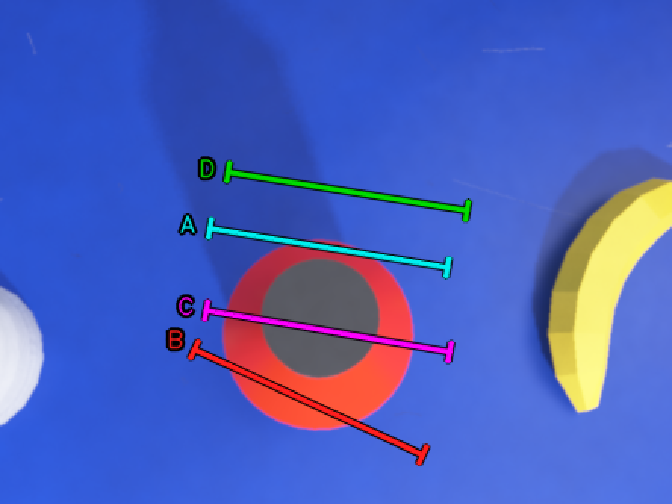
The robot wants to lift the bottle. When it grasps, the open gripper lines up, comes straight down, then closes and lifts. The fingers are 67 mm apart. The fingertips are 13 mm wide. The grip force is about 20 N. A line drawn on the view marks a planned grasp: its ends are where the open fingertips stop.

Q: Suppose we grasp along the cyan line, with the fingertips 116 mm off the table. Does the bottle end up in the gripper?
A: No.
